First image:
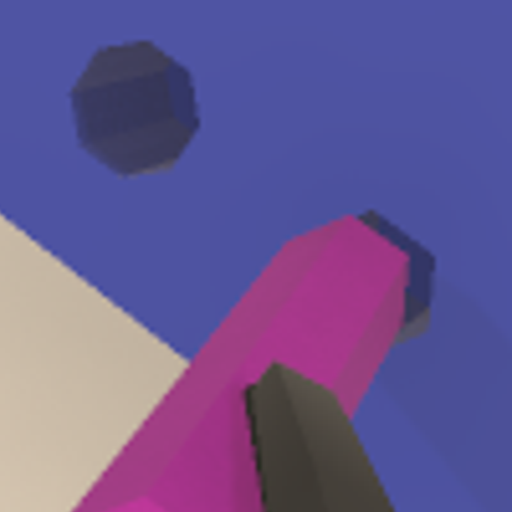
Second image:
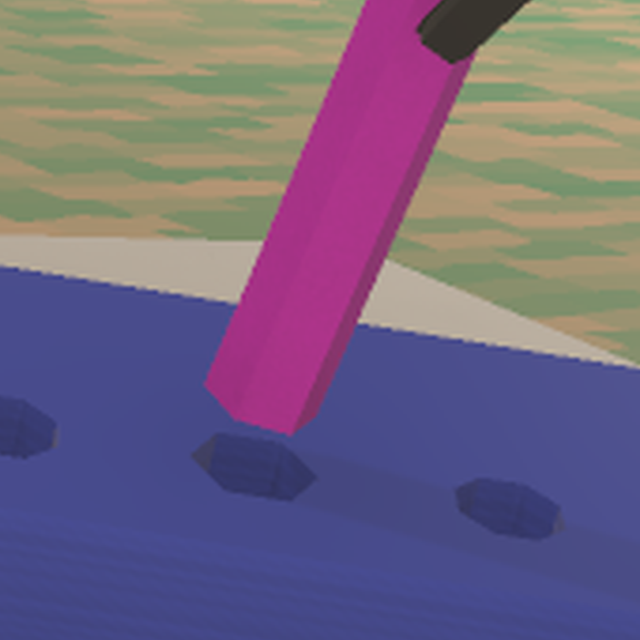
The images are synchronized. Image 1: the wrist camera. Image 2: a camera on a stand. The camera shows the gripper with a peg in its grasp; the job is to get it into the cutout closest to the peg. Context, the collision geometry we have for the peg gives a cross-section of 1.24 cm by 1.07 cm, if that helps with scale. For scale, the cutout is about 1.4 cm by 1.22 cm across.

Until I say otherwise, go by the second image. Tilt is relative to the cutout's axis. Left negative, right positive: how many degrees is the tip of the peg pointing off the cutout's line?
-8°
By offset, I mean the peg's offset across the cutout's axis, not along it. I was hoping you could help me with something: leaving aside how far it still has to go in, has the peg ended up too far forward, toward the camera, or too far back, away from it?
back
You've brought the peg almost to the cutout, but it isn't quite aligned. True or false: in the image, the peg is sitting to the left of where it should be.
True
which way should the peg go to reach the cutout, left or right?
right
